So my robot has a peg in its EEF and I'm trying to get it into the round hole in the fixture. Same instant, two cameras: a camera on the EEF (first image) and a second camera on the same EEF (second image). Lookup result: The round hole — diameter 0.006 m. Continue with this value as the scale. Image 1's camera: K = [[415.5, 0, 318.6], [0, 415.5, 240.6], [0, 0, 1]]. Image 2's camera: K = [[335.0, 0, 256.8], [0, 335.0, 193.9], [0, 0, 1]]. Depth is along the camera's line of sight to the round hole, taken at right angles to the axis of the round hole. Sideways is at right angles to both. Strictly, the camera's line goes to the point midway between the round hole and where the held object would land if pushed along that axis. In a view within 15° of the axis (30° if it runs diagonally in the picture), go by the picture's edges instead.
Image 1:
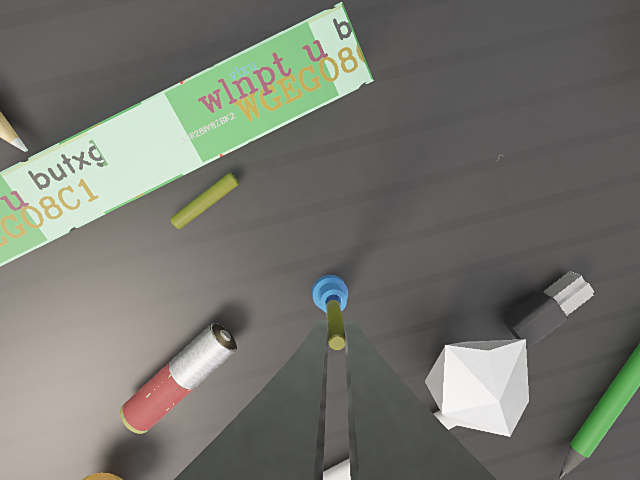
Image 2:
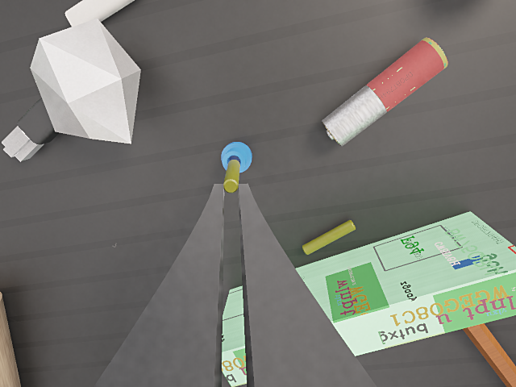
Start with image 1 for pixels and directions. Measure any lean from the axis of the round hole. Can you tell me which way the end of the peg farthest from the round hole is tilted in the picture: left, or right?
Left

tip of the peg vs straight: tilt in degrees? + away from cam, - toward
+3°

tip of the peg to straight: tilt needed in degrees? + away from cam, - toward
-3°

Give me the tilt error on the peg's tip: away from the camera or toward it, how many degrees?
Away from the camera, 3°

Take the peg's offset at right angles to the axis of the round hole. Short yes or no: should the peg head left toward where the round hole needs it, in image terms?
No

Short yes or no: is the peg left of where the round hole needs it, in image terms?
Yes

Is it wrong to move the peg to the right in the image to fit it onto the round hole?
No
